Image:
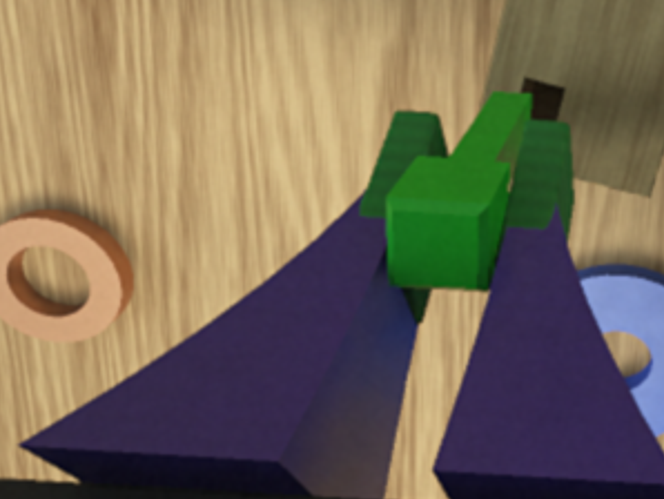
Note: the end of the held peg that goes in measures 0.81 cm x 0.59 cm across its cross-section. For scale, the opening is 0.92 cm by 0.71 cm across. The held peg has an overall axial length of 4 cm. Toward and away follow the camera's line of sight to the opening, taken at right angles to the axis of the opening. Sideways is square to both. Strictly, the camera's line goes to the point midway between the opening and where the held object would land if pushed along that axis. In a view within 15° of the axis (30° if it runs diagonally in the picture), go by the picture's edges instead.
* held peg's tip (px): [511, 116]
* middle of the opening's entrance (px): [538, 107]
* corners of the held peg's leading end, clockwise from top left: [493, 91], [531, 93], [529, 141], [492, 138]
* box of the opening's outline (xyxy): [511, 76, 566, 137]
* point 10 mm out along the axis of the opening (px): [526, 130]
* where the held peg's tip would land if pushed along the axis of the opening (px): [519, 103]

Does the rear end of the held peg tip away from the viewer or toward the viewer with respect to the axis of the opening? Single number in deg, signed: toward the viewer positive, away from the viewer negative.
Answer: 0

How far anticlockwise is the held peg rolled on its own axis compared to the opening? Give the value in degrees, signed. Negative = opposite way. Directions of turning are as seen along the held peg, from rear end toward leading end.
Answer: 12

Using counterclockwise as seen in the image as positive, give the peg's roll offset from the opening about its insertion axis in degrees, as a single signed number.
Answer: 12

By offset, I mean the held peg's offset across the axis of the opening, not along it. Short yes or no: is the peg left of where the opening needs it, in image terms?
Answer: Yes

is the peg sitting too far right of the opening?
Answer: no
